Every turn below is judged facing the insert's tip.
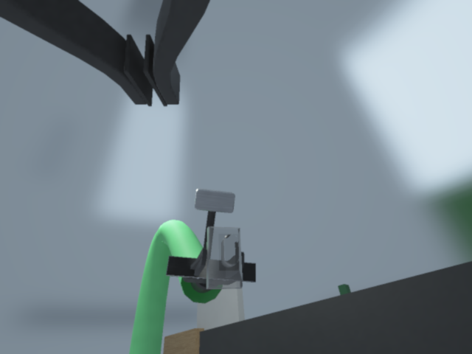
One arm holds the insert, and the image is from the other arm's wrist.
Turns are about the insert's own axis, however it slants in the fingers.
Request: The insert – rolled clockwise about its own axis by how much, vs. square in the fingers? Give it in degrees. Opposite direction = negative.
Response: -4.5
